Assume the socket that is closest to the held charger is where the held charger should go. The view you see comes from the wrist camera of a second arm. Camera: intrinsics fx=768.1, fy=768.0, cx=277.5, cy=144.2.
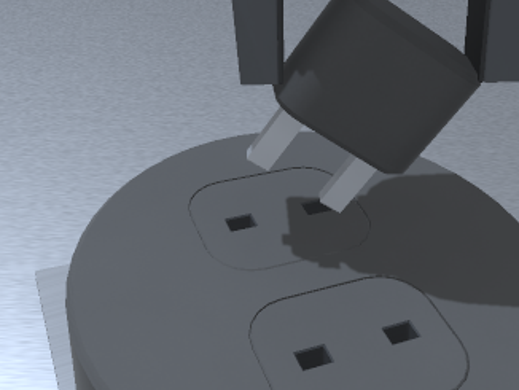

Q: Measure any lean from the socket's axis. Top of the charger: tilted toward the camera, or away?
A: Away
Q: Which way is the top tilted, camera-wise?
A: Away from the camera.
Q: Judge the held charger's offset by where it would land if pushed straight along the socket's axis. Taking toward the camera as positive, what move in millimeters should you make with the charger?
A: -6.4 mm
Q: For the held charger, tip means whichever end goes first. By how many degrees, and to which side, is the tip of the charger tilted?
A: 29.8° to the left
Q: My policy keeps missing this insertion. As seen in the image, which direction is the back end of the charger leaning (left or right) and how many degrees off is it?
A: Right, 29.8 degrees
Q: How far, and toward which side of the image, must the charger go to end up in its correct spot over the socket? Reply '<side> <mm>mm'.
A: left 2.7mm
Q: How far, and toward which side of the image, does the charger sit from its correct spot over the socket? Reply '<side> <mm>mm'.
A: right 2.7mm
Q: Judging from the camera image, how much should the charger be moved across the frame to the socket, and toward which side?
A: 2.7 mm toward the left
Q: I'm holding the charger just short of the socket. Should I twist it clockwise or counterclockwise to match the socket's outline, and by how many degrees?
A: Counterclockwise, 23.4 degrees.
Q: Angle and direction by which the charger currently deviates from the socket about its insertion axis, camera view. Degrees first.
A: 23.4° clockwise
